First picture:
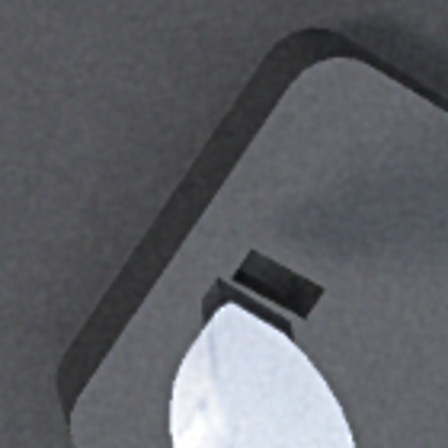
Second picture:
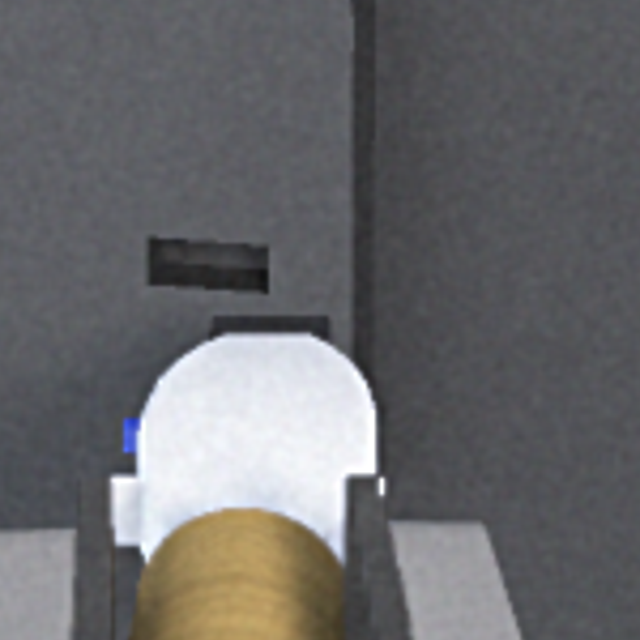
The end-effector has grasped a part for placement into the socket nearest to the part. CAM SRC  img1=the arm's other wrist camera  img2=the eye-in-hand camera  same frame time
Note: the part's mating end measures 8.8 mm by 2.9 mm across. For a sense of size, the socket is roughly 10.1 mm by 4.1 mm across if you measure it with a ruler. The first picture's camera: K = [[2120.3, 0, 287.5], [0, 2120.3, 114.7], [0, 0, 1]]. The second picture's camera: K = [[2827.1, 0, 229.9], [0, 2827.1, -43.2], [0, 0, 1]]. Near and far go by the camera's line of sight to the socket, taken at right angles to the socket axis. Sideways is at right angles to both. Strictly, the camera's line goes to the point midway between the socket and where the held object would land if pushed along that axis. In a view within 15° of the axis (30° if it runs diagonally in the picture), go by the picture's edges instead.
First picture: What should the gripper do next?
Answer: Tilt the part's back end 8° right and 7° away from the camera, pivoting on its tip. Shift the part 4 mm right and 7 mm away from the camera. Then guide it straight in.
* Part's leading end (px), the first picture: [245, 309]
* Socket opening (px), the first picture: [278, 284]
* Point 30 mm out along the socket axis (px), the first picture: [356, 416]
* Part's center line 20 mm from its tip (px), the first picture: [257, 396]
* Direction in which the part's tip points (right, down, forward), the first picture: [-0.07, -0.31, 0.95]
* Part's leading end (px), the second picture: [271, 333]
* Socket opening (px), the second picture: [206, 265]
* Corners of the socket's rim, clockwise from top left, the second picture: [146, 237], [267, 245], [267, 293], [146, 284]
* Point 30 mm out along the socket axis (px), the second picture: [110, 407]
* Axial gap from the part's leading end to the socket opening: 14 mm
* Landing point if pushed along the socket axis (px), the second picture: [307, 269]
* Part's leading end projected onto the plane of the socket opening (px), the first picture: [214, 252]
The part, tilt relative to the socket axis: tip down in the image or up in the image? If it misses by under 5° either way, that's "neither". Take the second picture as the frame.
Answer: neither
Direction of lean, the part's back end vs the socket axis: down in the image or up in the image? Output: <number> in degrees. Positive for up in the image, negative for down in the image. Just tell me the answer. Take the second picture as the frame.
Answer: 4
